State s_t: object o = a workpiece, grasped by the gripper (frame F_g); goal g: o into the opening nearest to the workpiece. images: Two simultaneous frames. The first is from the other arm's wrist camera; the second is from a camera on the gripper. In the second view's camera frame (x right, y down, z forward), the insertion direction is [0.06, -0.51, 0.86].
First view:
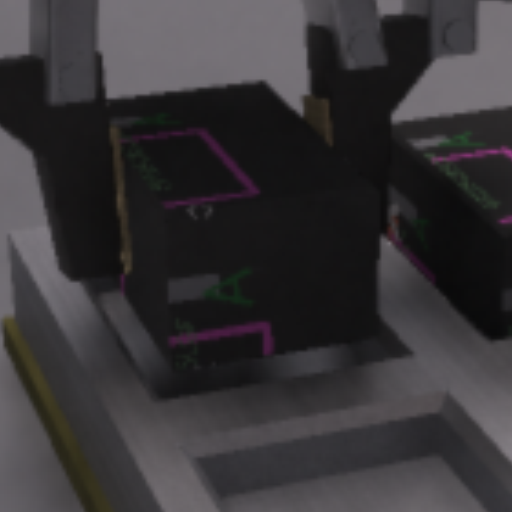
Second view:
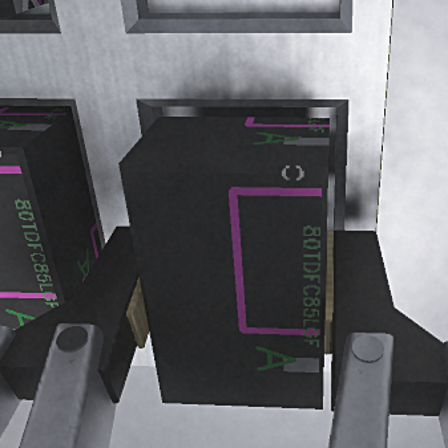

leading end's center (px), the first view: x=224, y=289
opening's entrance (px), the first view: x=225, y=297
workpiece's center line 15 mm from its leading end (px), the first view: x=222, y=197
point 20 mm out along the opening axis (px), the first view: x=221, y=175
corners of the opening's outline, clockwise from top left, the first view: x=72, y=248, x=278, y=217, x=397, y=351, x=162, y=393
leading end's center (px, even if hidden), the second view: x=250, y=234
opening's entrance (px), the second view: x=249, y=236
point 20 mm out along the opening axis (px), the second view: x=235, y=292
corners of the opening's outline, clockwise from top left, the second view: x=148, y=109, x=337, y=110, x=331, y=338, x=180, y=333
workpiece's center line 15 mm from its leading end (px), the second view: x=240, y=275
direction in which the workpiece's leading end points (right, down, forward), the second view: [0.06, -0.51, 0.86]
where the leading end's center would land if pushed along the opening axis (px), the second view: x=252, y=228
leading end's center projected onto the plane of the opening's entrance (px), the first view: x=225, y=302
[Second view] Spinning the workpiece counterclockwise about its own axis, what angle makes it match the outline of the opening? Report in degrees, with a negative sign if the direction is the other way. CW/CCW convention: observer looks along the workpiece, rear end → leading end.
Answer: 0
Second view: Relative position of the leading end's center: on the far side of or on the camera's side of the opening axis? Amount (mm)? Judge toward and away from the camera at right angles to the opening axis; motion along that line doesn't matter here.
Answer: 1.9 mm to the camera's side
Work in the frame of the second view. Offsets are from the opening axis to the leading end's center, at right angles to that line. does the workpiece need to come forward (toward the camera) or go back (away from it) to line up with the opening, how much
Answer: back, 1.9 mm
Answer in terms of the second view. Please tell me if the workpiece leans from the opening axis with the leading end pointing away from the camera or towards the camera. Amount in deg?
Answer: 0 degrees
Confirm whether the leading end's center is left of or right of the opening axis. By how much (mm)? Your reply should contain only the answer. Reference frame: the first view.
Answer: 0.1 mm left
